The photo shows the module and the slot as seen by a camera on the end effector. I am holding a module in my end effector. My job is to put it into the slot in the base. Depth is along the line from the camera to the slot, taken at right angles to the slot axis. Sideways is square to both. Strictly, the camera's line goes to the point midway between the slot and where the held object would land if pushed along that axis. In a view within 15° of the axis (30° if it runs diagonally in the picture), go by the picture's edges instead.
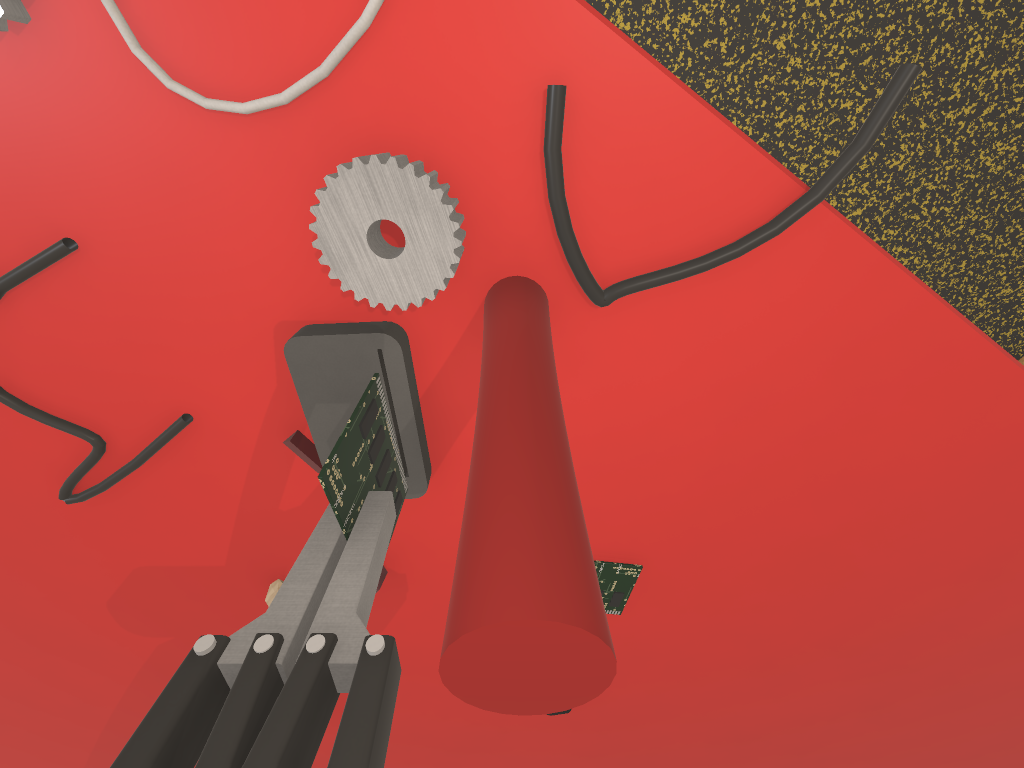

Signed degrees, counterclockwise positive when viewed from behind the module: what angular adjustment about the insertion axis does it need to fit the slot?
+3

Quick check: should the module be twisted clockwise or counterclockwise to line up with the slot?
counterclockwise

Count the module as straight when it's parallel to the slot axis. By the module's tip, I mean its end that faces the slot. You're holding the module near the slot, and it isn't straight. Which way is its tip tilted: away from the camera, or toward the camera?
toward

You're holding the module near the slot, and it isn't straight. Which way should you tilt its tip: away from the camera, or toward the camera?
away

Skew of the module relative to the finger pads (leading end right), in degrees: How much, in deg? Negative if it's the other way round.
5

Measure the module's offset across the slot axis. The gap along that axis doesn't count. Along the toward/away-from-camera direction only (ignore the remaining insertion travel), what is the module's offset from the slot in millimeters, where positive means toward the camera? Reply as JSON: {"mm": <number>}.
{"mm": 2}

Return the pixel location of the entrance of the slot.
(394, 418)

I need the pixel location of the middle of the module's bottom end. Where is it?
(393, 437)

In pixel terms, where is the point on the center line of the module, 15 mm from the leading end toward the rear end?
(382, 463)

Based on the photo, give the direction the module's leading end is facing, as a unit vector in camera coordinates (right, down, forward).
[0.09, -0.63, 0.77]

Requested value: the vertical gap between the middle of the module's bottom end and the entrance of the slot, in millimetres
15

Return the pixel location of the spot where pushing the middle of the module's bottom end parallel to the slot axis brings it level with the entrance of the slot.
(401, 418)
